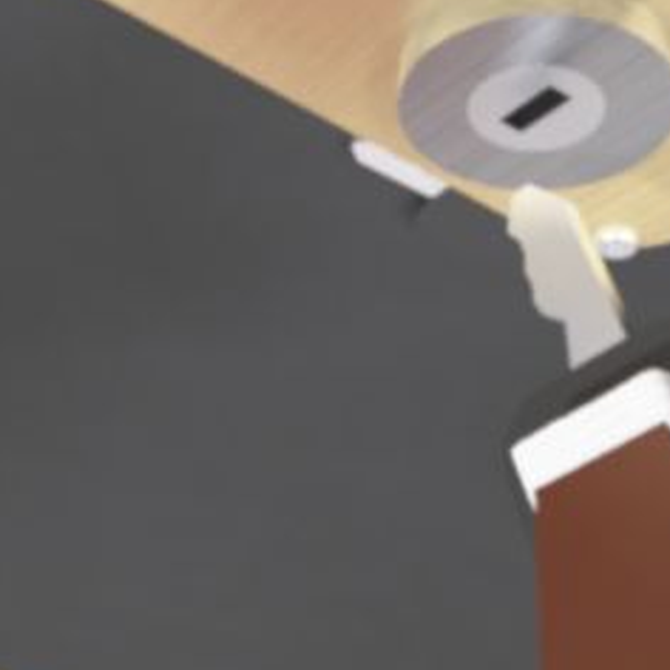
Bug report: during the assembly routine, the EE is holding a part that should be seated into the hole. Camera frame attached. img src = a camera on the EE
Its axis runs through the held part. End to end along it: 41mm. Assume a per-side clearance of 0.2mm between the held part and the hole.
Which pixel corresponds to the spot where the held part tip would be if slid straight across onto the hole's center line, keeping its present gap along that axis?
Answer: (536, 167)

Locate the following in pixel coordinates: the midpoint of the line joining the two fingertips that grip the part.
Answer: (643, 433)

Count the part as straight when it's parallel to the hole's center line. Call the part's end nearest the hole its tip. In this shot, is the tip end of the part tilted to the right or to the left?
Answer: It's tilted to the left.

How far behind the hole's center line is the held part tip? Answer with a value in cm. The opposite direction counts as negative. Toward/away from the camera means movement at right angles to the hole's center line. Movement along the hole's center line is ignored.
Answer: +0.39

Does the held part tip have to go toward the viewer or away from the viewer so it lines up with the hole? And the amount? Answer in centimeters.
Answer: Toward, 0.39 cm

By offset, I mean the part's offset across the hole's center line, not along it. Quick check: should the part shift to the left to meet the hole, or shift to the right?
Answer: It should shift to the right.

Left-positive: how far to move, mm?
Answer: -0.9 mm

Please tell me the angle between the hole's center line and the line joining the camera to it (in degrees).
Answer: 49°

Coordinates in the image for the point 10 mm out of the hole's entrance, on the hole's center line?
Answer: (537, 193)

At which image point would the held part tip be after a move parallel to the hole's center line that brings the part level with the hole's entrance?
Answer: (526, 136)

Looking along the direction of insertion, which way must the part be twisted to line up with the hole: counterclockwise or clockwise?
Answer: counterclockwise

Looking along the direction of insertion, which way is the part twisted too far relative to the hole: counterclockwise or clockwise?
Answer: clockwise

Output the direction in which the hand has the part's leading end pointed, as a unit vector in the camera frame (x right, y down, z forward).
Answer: [-0.13, -0.75, 0.64]

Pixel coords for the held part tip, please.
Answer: (527, 194)

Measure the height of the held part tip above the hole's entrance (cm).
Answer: 0.70 cm

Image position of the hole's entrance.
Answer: (535, 109)

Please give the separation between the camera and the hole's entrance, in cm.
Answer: 13.0 cm
